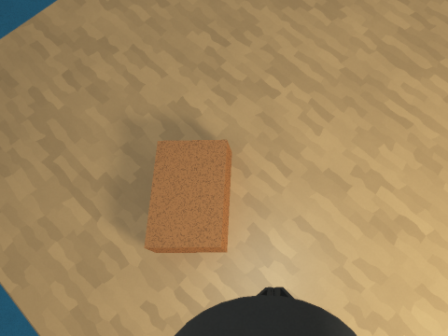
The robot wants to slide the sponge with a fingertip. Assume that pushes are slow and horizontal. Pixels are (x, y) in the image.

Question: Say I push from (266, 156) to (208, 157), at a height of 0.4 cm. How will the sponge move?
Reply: It slides, and turns counterclockwise by about 25° (seen from above).
